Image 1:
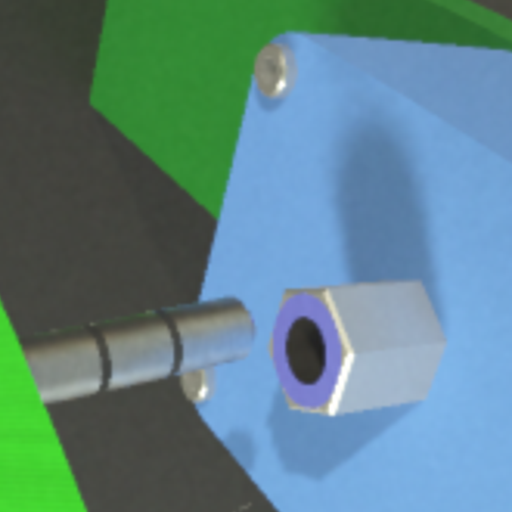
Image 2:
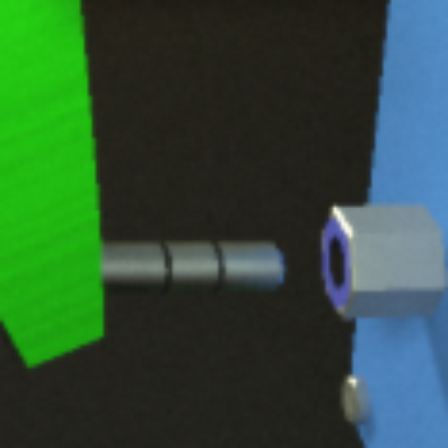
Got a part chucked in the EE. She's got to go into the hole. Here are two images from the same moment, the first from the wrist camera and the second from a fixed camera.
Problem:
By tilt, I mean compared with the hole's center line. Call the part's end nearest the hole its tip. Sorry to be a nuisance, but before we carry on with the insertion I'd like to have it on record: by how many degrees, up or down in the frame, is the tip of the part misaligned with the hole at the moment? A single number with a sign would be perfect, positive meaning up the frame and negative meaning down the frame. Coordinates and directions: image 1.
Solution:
+5.7°
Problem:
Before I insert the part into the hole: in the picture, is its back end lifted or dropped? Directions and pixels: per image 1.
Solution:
Dropped
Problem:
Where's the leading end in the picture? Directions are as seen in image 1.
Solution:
[242, 326]
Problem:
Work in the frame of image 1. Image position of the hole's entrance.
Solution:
[305, 351]
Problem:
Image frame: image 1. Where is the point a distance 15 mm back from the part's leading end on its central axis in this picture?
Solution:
[108, 355]
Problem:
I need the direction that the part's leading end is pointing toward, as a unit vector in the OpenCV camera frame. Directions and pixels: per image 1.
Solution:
[0.88, -0.14, 0.45]
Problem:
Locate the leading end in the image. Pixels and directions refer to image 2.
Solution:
[277, 266]
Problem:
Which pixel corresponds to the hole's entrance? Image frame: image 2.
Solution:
[337, 262]
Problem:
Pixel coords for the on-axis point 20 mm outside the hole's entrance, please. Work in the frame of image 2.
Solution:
[194, 267]
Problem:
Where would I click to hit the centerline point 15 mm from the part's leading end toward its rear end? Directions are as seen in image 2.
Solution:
[174, 267]
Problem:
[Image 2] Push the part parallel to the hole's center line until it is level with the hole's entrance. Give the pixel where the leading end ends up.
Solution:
[329, 265]
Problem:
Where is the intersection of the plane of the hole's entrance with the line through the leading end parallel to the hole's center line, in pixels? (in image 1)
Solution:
[302, 320]
